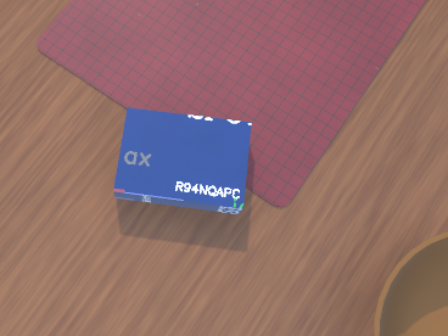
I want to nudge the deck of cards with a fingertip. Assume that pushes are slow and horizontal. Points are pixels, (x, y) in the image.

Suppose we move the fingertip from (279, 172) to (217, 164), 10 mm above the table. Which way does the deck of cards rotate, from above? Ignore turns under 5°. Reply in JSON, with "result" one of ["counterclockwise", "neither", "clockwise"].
{"result": "neither"}
